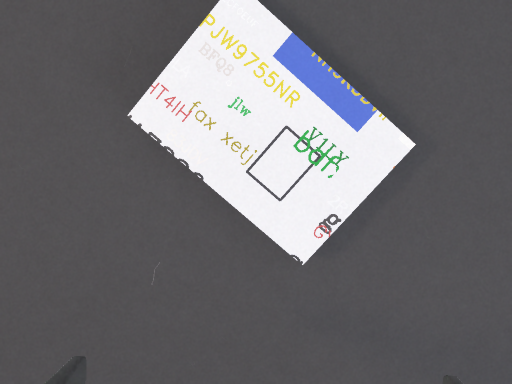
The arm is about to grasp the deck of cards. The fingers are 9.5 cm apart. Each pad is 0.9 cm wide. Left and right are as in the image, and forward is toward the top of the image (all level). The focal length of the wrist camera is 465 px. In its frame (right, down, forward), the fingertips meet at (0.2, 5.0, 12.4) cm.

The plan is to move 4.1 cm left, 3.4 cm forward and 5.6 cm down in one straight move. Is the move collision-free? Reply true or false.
true
